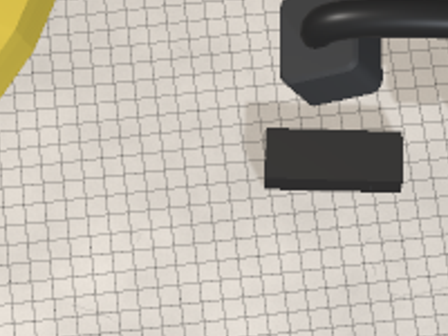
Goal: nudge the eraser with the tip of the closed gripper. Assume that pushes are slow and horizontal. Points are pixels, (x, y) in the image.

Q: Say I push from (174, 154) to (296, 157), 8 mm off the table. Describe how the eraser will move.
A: It slides along with almost no turn.
